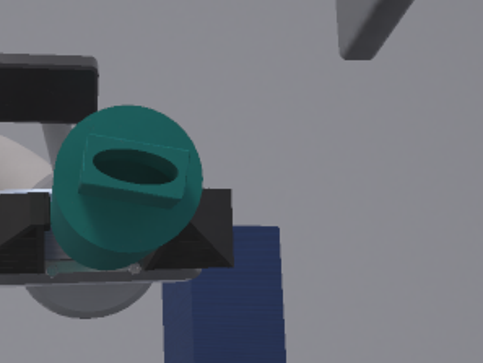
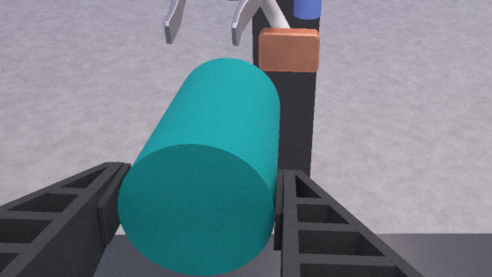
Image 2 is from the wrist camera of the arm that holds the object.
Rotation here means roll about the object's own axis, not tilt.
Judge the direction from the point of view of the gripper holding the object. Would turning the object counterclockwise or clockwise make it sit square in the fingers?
Clockwise

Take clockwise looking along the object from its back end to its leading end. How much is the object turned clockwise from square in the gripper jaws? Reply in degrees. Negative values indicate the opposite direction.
-11

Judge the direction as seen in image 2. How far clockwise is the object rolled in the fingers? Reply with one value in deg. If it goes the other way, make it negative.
-11

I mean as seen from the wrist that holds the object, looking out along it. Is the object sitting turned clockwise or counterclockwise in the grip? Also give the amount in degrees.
11° counterclockwise
